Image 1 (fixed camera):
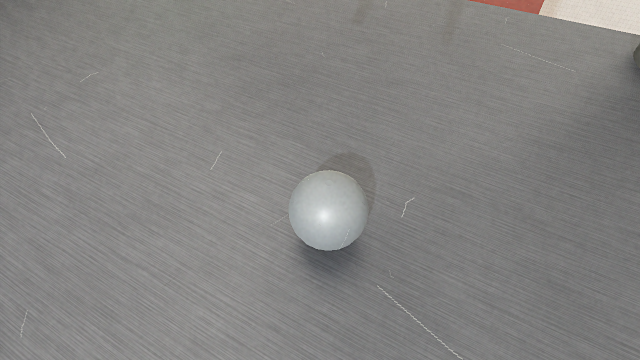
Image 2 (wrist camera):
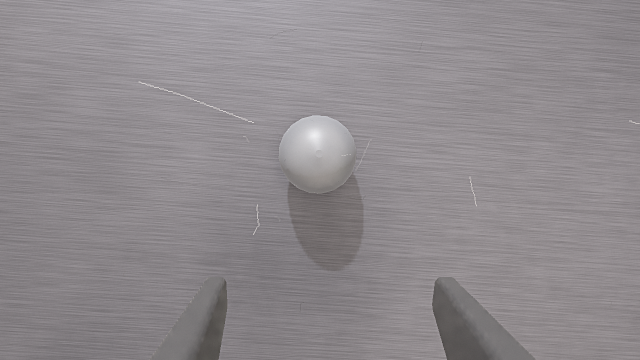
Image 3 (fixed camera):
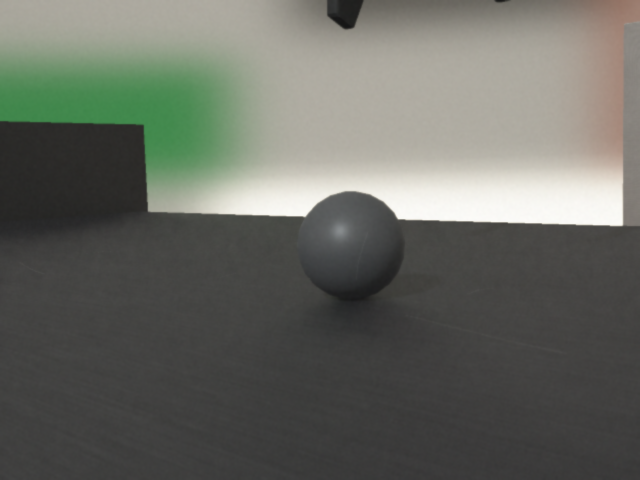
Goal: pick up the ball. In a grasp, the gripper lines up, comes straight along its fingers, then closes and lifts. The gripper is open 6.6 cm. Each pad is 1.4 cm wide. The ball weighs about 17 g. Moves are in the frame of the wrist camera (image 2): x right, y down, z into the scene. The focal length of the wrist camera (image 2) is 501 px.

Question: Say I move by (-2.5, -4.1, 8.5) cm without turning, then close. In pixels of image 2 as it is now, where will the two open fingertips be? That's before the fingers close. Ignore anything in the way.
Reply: (208, 170) and (344, 171)

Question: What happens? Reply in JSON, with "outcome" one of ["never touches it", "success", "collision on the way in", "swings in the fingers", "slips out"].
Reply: {"outcome": "collision on the way in"}

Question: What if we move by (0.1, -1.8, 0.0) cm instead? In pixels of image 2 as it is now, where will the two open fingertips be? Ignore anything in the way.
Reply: (229, 235) and (436, 235)

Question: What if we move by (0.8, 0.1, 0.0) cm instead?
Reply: (252, 298) and (458, 297)
